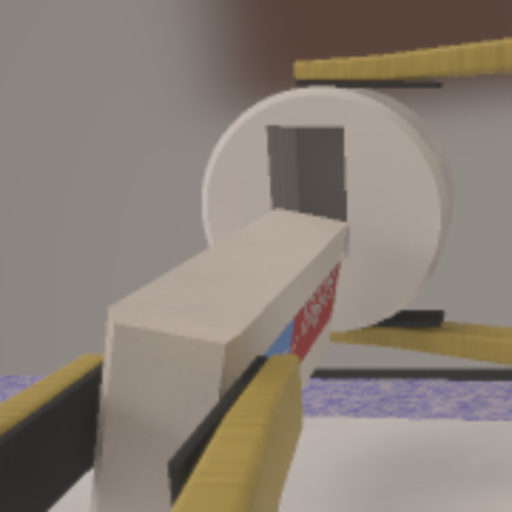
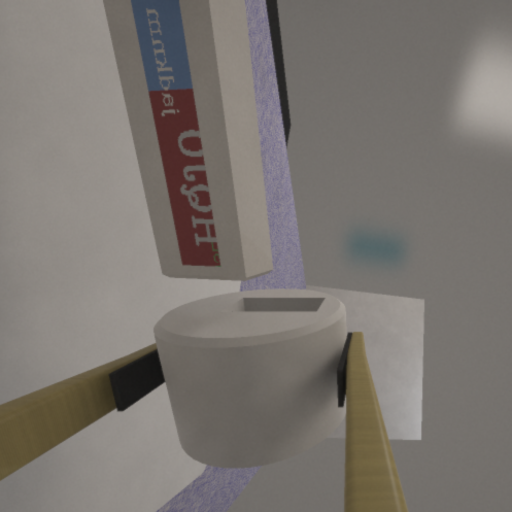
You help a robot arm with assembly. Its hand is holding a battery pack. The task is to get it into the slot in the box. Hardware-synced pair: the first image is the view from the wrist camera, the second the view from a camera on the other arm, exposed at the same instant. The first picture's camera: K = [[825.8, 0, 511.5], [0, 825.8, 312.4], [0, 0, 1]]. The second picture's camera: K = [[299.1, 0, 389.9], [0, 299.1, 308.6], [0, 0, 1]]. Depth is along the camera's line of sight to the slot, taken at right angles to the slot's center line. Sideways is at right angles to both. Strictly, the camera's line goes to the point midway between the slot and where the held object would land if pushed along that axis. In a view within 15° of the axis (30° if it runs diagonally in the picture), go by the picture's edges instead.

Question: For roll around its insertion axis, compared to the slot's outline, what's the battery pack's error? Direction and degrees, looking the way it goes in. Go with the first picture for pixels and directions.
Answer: Clockwise 11°
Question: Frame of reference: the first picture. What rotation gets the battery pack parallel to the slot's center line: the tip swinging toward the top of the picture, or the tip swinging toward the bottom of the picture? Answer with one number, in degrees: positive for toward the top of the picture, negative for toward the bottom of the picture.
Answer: 0
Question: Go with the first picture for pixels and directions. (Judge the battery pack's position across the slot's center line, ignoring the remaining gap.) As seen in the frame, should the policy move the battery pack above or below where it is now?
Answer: Above
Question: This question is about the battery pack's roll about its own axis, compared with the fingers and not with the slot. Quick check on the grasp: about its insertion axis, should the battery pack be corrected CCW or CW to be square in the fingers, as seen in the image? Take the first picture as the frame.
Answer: CCW
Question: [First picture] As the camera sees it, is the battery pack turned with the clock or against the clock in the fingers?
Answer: with
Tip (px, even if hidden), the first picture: [304, 277]
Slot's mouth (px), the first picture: [308, 193]
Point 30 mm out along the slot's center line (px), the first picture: [281, 210]
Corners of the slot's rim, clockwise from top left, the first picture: [266, 125], [343, 126], [349, 258], [274, 258]
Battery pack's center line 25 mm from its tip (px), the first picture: [281, 302]
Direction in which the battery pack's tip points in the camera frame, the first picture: [-0.04, -0.26, 0.96]
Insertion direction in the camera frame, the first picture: [-0.04, -0.26, 0.96]
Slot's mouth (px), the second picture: [277, 304]
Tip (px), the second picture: [221, 275]
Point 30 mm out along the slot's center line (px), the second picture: [269, 224]
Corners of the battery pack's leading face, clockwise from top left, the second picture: [170, 277], [200, 270], [268, 273], [245, 281]
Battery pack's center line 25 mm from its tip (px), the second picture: [210, 205]
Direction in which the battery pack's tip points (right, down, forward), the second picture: [-0.01, 0.96, 0.29]
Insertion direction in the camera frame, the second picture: [-0.01, 0.96, 0.29]
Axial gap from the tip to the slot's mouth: 11.3 mm
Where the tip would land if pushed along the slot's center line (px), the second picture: [225, 304]
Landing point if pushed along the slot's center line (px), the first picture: [312, 267]
